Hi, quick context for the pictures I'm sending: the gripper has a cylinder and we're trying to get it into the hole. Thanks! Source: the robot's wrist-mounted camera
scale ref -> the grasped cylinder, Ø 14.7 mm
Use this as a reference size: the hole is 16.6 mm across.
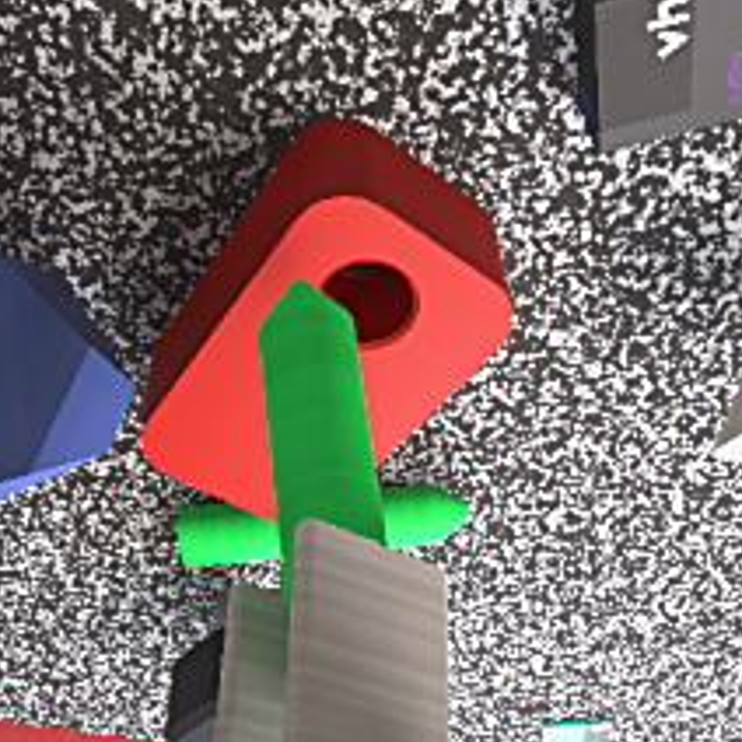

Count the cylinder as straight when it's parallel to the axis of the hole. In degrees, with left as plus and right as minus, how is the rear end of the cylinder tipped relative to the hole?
-5°
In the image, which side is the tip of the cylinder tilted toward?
Left
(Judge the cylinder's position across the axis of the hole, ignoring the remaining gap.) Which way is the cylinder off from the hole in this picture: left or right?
left
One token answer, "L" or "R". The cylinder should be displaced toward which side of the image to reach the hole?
R
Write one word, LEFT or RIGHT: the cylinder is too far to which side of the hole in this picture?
LEFT
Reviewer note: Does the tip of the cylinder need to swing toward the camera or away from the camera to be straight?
The tip needs to swing 13° away from the camera.
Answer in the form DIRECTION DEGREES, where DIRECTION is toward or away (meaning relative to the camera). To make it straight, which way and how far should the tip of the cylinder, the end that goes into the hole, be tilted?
away 13
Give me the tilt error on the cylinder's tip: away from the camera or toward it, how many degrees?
Toward the camera, 13°
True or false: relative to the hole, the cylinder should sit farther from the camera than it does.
True
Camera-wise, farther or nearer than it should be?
Nearer
